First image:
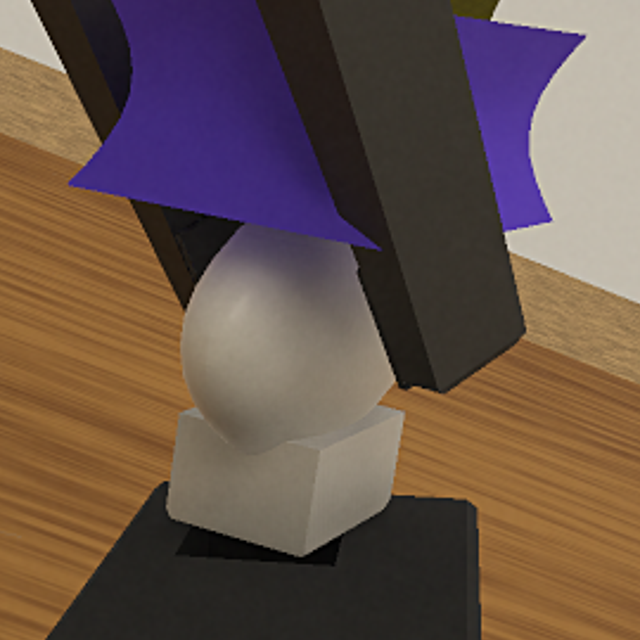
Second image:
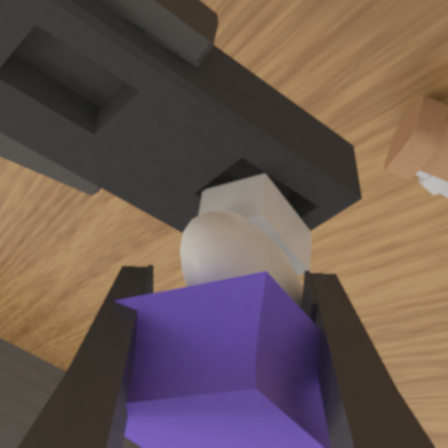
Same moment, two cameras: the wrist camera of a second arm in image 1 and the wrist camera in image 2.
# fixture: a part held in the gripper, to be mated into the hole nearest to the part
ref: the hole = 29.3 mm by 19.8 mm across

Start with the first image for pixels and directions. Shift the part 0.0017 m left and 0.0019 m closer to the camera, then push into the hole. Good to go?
No. Swing the part's rear end 7° left and 2° farther from the camera, pivoting on its tip. Twist it 19° counterclockwise, as seen from its rear end. Then make that move, and push it straight in.

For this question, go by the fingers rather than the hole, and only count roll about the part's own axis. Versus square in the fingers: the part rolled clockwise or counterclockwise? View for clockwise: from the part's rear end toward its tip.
Counterclockwise

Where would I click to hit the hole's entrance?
[267, 528]

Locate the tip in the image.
[280, 513]

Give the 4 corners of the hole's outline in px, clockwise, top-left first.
[209, 495], [350, 503], [334, 566], [174, 555]

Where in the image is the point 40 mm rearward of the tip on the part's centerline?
[327, 215]

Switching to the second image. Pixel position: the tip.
[258, 210]

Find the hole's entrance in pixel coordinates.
[256, 200]

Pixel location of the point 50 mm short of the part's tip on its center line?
[241, 379]

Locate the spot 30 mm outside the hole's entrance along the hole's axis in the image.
[258, 290]

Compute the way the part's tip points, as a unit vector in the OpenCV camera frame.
[0.13, -0.75, 0.64]

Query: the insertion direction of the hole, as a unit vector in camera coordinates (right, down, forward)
[0.04, -0.71, 0.71]

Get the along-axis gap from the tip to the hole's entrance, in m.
0.0015 m

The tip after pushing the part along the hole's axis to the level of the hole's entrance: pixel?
[258, 206]

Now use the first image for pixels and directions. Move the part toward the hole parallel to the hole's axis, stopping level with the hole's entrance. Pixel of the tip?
[280, 524]

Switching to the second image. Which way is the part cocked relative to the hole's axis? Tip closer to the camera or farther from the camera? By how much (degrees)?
Closer, 4°

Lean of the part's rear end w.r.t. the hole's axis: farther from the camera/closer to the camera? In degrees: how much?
Farther, 4°
